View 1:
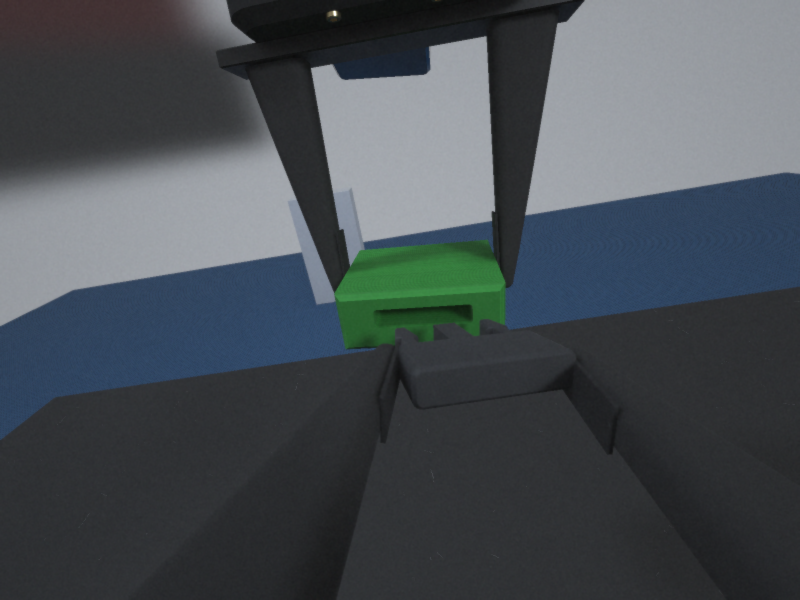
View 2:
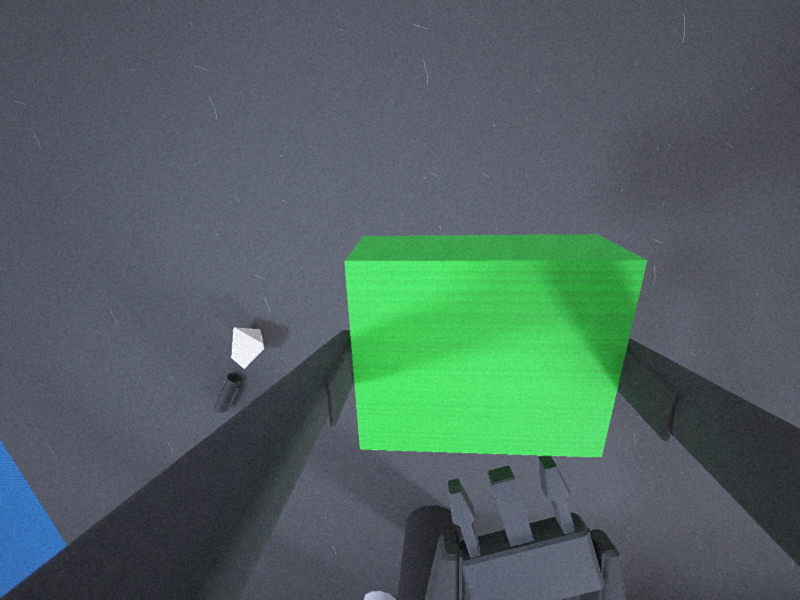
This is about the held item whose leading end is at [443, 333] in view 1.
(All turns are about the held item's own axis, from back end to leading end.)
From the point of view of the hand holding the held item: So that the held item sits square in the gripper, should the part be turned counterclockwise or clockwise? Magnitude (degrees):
clockwise, 3.0°
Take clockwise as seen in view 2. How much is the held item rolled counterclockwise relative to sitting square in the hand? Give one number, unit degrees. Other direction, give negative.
-3.0
